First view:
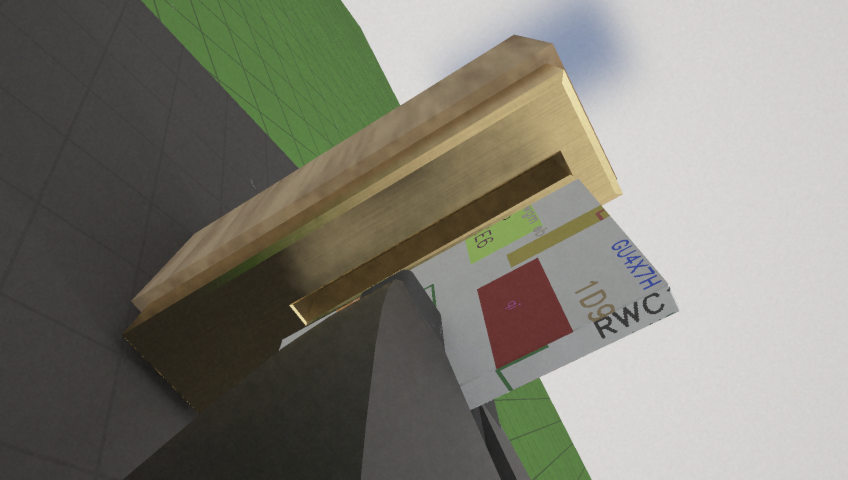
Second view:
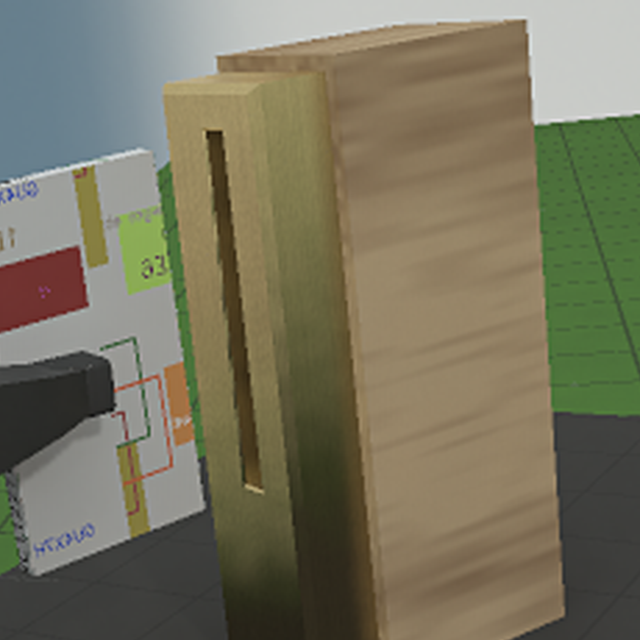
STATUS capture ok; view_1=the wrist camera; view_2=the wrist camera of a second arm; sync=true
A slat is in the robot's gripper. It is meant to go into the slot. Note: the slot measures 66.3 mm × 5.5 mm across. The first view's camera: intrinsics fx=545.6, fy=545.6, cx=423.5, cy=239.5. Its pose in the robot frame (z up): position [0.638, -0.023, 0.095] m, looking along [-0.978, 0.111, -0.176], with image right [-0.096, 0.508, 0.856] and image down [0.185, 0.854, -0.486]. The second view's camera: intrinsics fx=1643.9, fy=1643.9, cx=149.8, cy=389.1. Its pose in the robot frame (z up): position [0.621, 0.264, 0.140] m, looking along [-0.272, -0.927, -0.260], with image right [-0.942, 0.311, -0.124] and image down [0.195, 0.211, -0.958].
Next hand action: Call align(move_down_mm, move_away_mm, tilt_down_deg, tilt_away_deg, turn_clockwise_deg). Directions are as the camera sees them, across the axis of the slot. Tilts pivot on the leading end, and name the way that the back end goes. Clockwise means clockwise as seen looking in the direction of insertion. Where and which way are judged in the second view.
align(-0.3, 0.2, -2, 3, 0)
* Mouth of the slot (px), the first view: (425, 243)
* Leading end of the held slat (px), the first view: (427, 272)
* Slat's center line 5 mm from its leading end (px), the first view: (428, 285)
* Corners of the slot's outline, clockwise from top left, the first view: (292, 305), (559, 153), (570, 175), (306, 323)
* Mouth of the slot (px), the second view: (233, 314)
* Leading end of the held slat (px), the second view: (172, 333)
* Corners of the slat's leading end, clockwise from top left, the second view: (138, 149), (153, 149), (205, 508), (190, 503)
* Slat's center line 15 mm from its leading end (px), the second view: (103, 355)
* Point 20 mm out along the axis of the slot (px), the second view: (140, 340)
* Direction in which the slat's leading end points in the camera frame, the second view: [0.80, -0.27, 0.53]
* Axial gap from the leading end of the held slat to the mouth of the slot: 13 mm
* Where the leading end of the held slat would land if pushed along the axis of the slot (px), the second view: (234, 316)
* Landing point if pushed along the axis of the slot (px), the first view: (425, 244)
